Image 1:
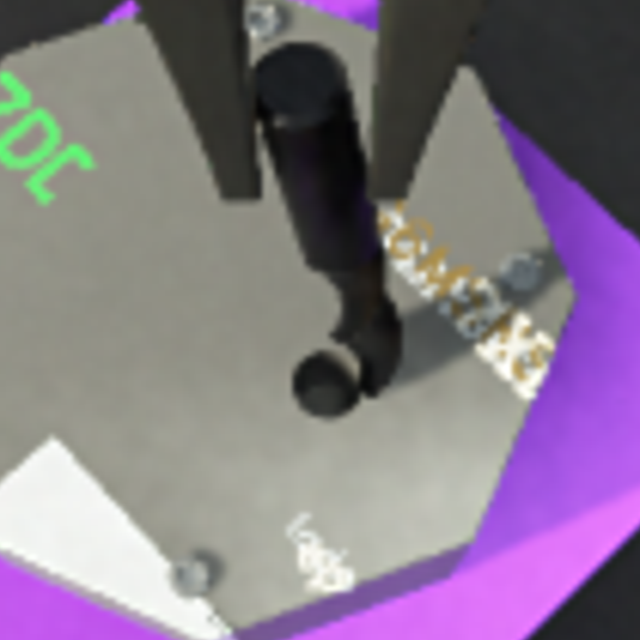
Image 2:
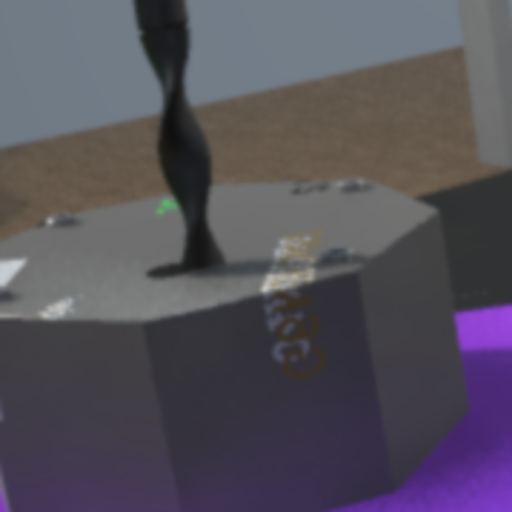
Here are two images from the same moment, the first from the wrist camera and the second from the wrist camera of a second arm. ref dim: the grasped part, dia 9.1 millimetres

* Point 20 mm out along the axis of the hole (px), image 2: [152, 158]
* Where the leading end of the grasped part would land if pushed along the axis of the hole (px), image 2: [204, 270]

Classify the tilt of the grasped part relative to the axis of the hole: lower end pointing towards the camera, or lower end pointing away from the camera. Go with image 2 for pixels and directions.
Towards

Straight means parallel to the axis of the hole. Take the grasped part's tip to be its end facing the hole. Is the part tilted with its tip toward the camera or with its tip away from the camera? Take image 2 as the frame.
It's tilted 9° with its tip toward the camera.
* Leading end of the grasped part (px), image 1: [375, 367]
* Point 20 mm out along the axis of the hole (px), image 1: [328, 343]
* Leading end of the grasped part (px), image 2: [204, 267]
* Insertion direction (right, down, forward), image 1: [0.00, 0.30, 0.95]

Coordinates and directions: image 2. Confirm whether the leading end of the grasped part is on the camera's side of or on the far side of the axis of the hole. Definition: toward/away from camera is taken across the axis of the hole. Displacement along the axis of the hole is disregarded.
Camera's side
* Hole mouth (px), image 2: [172, 270]
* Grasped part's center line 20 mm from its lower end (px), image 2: [184, 152]
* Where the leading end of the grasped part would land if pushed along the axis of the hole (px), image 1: [375, 368]
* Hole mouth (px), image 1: [327, 384]
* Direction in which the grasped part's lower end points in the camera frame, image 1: [0.13, 0.39, 0.91]
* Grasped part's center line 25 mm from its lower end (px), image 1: [355, 294]
